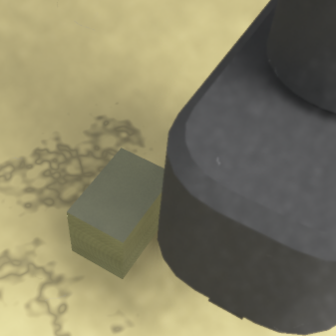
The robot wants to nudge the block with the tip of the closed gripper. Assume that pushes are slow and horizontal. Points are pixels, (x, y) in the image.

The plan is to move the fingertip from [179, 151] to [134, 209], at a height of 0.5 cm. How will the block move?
It slides along with almost no turn.
